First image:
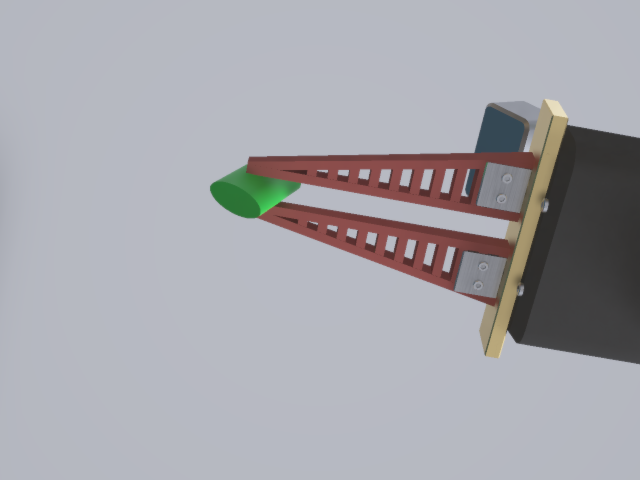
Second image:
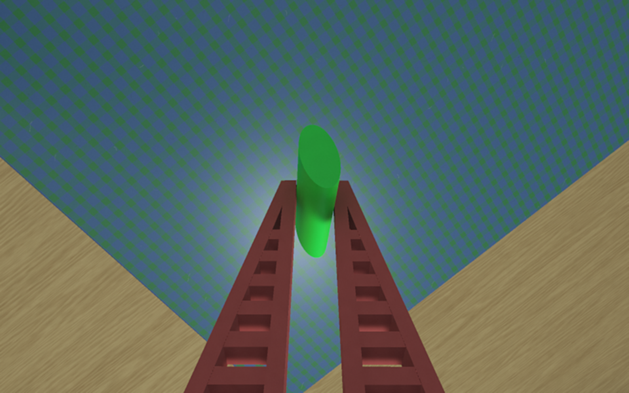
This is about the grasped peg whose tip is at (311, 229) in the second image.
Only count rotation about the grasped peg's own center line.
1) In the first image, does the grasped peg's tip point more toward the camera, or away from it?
Toward

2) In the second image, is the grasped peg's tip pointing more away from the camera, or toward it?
Away

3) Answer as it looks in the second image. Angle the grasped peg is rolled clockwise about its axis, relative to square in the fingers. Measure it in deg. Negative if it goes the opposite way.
-13
